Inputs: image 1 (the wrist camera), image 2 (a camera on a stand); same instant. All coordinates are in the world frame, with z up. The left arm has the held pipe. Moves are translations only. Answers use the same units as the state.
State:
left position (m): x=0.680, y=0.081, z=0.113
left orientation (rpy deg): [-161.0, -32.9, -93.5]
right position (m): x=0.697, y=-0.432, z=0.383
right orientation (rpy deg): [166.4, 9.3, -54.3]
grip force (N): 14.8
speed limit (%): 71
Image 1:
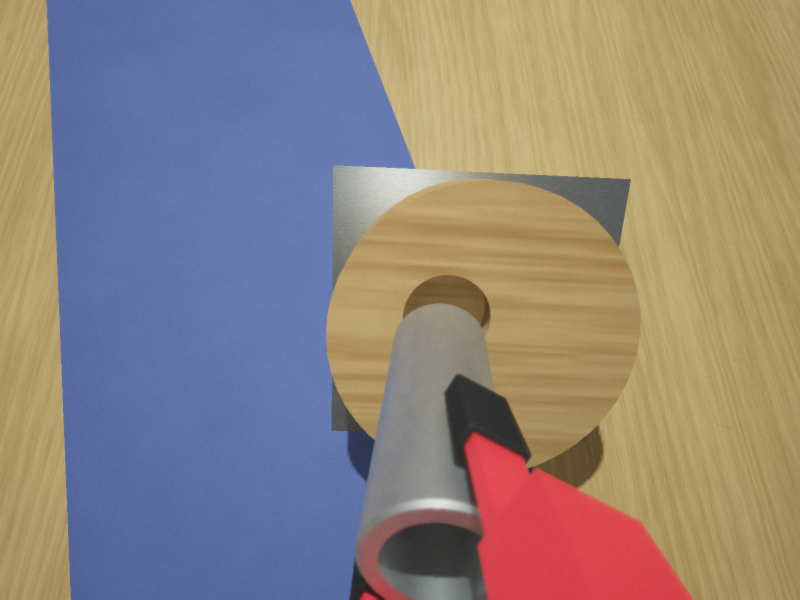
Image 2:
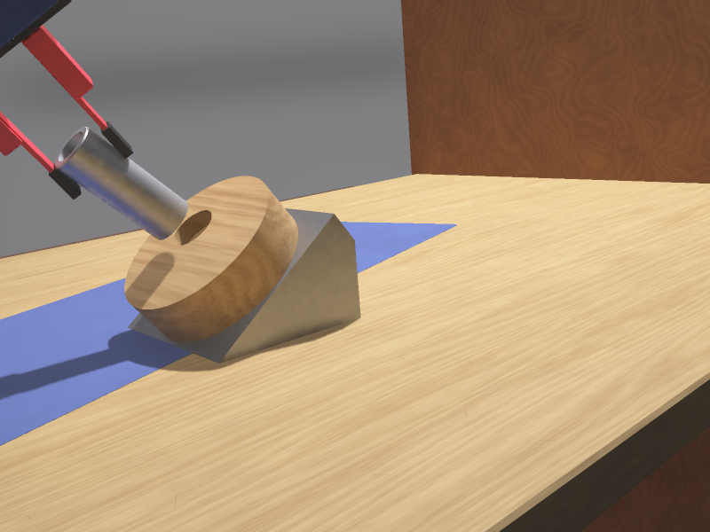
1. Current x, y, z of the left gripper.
x=0.680, y=0.081, z=0.113
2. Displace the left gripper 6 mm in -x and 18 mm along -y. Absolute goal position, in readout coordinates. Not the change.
x=0.674, y=0.063, z=0.113
